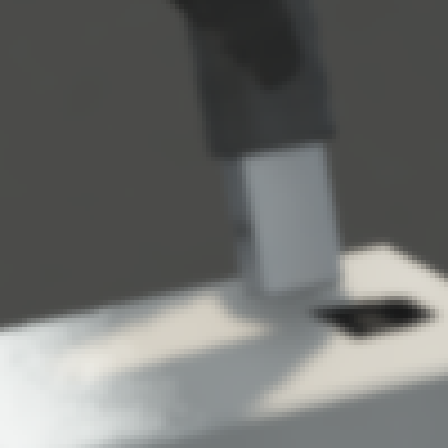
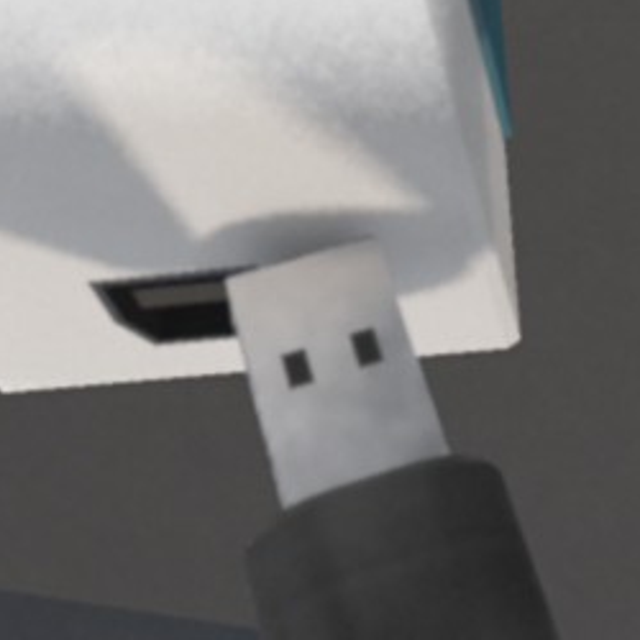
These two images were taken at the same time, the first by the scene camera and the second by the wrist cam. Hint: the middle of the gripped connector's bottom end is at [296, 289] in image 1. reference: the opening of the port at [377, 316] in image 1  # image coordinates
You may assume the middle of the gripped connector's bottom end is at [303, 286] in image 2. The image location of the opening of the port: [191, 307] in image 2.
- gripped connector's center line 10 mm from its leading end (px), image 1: [276, 172]
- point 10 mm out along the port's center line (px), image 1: [368, 201]
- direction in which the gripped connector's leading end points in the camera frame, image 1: [0.17, 0.98, -0.14]
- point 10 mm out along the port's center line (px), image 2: [182, 496]
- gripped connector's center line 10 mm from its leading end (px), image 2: [359, 472]
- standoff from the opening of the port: 1 mm
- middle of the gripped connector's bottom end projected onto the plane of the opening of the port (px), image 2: [303, 263]
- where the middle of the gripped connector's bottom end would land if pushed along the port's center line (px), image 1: [297, 303]
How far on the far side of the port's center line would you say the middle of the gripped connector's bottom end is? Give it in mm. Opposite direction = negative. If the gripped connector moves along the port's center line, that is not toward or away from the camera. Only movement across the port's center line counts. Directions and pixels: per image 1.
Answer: 5
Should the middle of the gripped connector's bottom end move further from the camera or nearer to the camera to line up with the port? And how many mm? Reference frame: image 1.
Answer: 5 mm nearer
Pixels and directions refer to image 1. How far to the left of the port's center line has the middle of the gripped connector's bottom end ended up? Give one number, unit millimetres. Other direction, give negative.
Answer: 7
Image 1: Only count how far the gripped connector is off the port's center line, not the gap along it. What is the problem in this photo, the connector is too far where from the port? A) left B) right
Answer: A
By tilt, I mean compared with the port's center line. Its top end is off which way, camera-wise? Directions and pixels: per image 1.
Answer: Away from the camera.
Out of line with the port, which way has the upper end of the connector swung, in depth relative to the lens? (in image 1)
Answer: Away from the lens
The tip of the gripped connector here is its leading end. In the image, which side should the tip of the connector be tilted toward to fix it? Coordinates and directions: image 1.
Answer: Left
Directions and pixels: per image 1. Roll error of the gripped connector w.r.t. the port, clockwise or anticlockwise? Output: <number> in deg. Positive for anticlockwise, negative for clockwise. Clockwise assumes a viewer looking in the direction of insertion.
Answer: -9.4
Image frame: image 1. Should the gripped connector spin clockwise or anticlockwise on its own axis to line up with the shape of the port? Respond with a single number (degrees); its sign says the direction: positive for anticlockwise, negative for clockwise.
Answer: 9.4
